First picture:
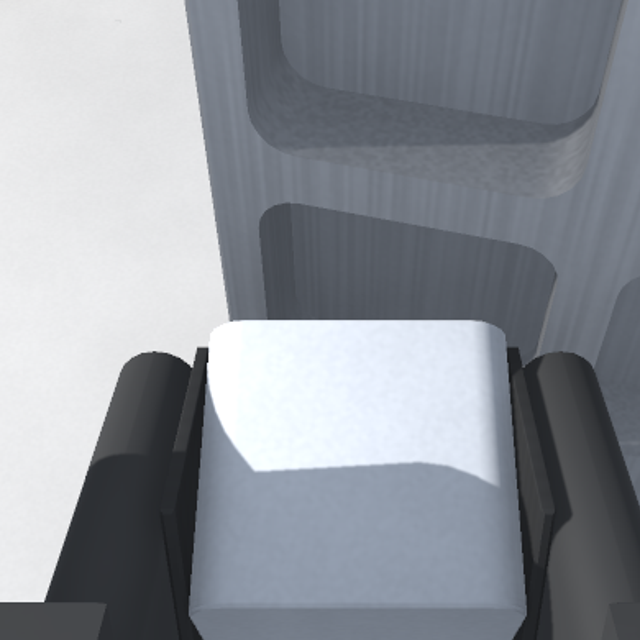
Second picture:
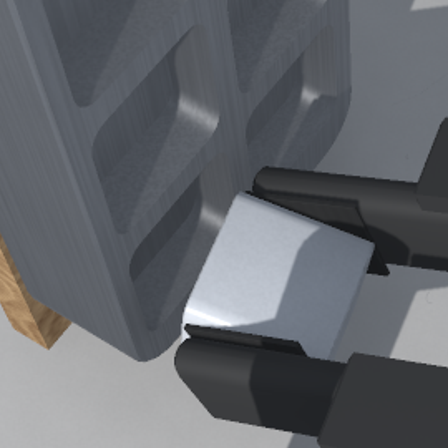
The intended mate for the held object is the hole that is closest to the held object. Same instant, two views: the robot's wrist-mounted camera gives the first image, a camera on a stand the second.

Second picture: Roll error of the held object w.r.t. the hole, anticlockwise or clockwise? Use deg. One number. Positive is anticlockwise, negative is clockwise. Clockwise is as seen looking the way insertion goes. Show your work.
Across its leading end, its midline runs from [180, 344] to [236, 220]
Matched to the hole, that would run from [180, 344] to [236, 219]
So it's rolled about 0°
Final answer: 0
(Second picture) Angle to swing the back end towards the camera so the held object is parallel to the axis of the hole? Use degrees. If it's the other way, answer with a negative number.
14
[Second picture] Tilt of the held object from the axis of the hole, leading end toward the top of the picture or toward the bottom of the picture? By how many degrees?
down, 9°
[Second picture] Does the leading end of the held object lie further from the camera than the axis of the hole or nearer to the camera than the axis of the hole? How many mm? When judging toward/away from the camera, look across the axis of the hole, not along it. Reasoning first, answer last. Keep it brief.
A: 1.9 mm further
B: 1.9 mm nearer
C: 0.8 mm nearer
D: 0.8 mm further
The second picture: leading end at [209, 280], hole at [186, 243]
The first picture: leading end at [357, 387], hole at [400, 324]
Let g be the gap along the axis, d the offset away from the second picture's camera, and s the offset downward in the second picture
s ≈ 4.0 mm
In the second picture it looks 7.2 mm out along the axis: 0.92 g + 0.39 d = 7.2
In the first picture it looks -2.5 mm across the axis (right is positive): 0.5 d - 0.86 s = -2.5
Solving: g = 7.0 mm, d = 1.9 mm
Final answer: A
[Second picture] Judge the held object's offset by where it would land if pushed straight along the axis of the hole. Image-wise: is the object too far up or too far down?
Too far down
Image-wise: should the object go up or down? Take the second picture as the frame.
Up
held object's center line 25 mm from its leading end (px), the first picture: [357, 617]
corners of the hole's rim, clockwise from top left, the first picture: [255, 195], [565, 252], [519, 432], [273, 380]
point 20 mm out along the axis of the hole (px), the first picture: [355, 477]
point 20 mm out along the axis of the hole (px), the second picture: [271, 293]
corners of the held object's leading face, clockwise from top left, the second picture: [240, 183], [232, 253], [179, 372], [182, 312]
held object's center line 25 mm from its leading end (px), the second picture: [328, 326]
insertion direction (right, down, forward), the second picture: [-0.85, -0.49, 0.18]
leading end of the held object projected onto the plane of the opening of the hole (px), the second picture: [179, 263]
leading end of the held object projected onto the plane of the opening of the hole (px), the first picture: [372, 339]
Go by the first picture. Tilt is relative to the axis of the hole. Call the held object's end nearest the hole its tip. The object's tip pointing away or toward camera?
toward
